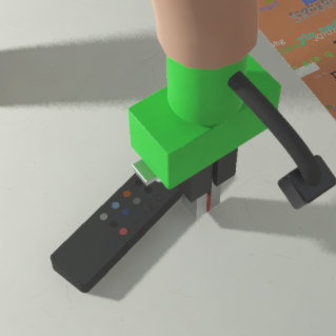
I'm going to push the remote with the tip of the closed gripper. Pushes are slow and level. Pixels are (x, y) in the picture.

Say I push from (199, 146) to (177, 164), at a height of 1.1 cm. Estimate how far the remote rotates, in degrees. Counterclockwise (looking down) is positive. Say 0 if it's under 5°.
0
